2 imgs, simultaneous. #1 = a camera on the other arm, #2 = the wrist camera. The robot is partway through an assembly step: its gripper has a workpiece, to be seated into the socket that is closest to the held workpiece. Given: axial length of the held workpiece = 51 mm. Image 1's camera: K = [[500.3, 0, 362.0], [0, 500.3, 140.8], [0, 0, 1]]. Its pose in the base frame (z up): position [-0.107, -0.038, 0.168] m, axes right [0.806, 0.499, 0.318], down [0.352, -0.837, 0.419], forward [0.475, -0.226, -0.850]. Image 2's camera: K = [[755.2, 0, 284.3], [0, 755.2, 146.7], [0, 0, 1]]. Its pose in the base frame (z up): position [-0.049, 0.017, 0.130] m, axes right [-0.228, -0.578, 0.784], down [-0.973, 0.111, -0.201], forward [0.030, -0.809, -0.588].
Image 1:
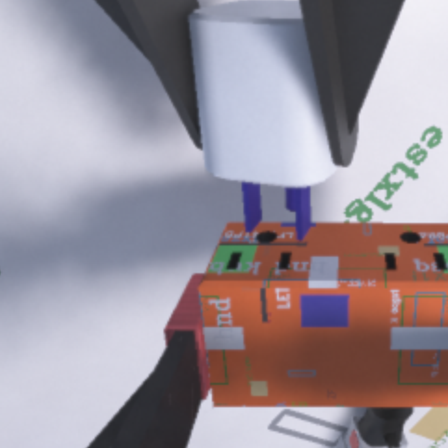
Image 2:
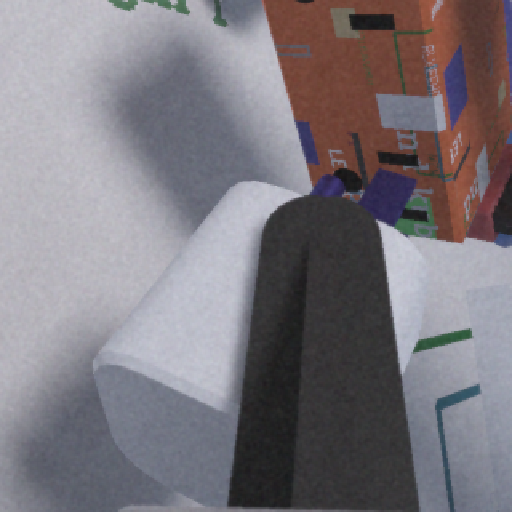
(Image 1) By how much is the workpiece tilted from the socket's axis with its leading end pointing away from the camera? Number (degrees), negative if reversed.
0

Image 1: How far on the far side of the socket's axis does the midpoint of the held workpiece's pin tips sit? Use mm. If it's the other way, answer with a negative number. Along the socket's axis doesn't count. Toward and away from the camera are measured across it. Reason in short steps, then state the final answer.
Image 1: leading end at (286, 219), socket at (263, 249)
Image 2: leading end at (365, 194), socket at (376, 184)
Let g be the gap along the axis, d the offset away from image 1's camera, and s the offset to the right in image 1
s ≈ 6.3 mm
In image 1 it looks 6.5 mm out along the axis: 0.84 g + 0.55 d - 0.02 s = 6.5
In image 2 it looks -0.7 mm across the axis (right is positive): -0.74 d - 0.67 s = -0.7
Solving: g = 11.0 mm, d = -4.8 mm
Final answer: -4.8

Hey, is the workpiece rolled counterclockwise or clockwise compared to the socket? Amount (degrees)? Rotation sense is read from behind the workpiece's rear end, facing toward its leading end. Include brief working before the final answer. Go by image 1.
Across its leading end, its midline runs from (260, 215) to (313, 223)
Matched to the socket, that would run from (257, 219) to (315, 219)
So it's rolled about 14° clockwise
Final answer: 14° clockwise
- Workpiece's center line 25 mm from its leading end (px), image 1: (282, 124)
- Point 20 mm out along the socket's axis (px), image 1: (258, 180)
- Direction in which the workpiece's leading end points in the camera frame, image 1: [-0.02, 0.93, 0.37]
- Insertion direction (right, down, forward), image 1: [-0.02, 0.93, 0.37]
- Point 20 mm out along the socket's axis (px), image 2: (332, 258)
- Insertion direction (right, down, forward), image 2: [0.45, -0.59, 0.68]
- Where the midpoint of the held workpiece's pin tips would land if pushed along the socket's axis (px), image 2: (389, 155)
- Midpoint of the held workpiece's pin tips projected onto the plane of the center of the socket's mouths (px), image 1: (288, 257)
